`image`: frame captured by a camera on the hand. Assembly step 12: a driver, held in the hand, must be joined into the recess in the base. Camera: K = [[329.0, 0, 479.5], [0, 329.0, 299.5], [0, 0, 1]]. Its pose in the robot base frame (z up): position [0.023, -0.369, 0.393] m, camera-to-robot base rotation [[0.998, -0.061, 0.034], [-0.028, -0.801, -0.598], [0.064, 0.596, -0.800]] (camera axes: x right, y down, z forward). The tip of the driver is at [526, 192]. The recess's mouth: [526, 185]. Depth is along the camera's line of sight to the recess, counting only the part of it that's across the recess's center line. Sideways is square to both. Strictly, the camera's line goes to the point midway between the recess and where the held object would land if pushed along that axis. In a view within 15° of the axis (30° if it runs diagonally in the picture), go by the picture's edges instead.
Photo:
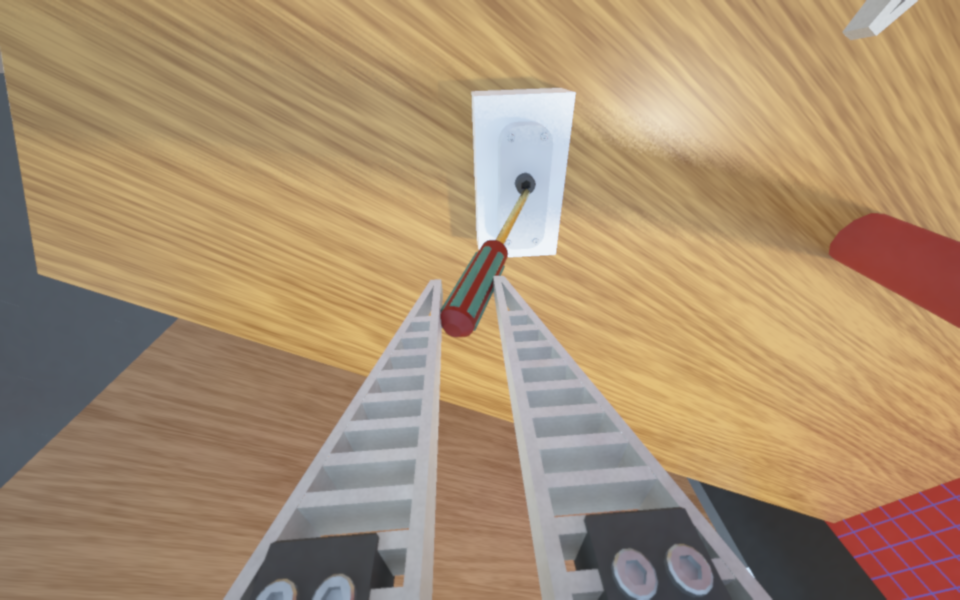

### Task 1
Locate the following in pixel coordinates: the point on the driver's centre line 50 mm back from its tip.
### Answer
[503, 235]
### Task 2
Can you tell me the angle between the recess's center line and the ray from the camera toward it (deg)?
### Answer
21°
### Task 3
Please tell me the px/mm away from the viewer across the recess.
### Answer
1.7
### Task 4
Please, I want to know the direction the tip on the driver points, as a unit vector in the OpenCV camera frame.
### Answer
[0.31, -0.63, 0.71]
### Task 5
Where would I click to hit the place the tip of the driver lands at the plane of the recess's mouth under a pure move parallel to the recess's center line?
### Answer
[525, 191]
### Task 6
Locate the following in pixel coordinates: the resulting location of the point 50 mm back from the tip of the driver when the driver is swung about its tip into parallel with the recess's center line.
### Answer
[546, 230]
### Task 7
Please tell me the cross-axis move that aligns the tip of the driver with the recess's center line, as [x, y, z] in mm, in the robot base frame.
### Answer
[0.0, 3.3, 0.0]
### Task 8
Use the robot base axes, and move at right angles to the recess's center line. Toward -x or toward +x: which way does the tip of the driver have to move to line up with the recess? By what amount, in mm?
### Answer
0.0 mm
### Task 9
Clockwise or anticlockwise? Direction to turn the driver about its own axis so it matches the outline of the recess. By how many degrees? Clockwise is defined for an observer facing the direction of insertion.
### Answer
Unclear from this view: probably between 18° clockwise and 13° anticlockwise. A closer look or another angle would help.
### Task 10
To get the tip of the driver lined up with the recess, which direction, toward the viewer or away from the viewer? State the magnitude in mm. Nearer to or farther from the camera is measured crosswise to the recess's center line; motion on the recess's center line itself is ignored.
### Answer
Toward, 2.9 mm
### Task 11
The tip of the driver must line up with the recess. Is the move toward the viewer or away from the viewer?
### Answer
Toward
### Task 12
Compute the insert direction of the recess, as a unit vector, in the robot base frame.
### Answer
[0.00, 0.00, -1.00]
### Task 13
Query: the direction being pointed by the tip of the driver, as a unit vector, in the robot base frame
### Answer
[0.37, 0.07, -0.93]
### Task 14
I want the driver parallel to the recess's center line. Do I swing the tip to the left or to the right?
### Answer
Left
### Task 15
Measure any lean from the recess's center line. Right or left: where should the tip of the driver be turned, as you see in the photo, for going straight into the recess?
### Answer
left
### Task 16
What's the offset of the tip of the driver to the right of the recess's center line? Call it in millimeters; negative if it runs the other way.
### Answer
-1.7
